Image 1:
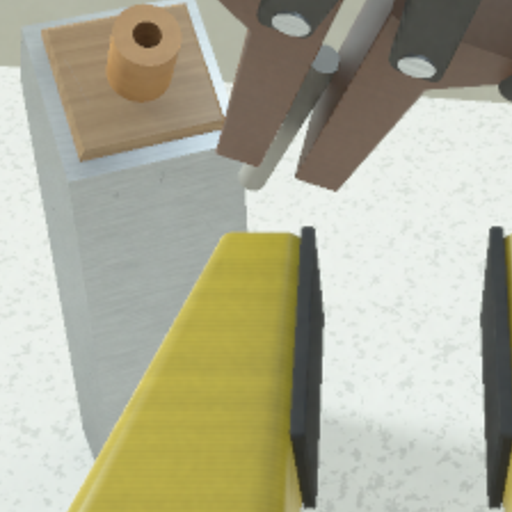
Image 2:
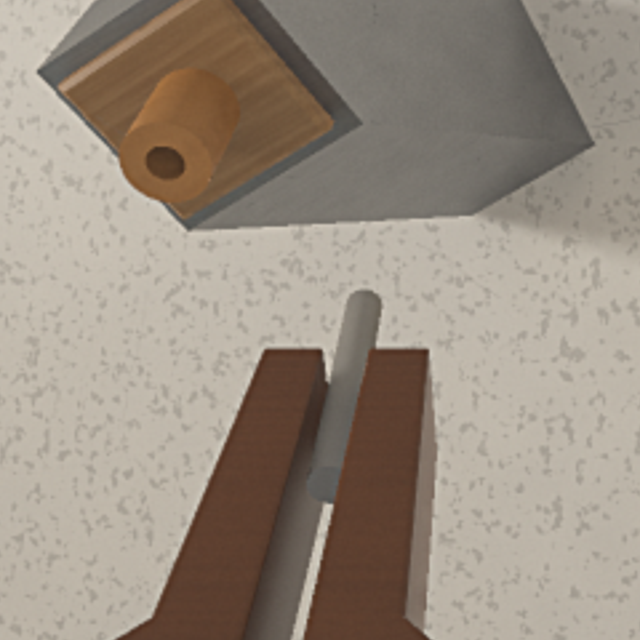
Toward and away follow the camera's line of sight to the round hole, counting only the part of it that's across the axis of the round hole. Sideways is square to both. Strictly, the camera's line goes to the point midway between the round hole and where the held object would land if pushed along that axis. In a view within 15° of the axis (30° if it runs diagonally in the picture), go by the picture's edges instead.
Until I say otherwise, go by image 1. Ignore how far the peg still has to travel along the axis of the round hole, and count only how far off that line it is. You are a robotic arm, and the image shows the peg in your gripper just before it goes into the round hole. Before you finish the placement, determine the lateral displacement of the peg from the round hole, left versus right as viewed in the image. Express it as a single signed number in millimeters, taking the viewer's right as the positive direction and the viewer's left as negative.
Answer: +25 mm

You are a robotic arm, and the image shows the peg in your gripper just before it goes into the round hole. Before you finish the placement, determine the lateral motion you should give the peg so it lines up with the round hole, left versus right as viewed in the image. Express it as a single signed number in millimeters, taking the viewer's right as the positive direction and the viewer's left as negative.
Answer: -25 mm

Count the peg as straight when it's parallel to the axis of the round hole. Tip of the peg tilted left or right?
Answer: Left

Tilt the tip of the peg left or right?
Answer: Right

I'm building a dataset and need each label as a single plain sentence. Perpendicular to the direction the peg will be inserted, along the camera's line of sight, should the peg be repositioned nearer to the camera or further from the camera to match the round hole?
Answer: It should be repositioned further from the camera.

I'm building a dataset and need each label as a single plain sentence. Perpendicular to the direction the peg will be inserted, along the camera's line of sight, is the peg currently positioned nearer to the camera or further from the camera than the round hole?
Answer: It is positioned nearer to the camera.

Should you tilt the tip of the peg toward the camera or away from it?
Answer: away
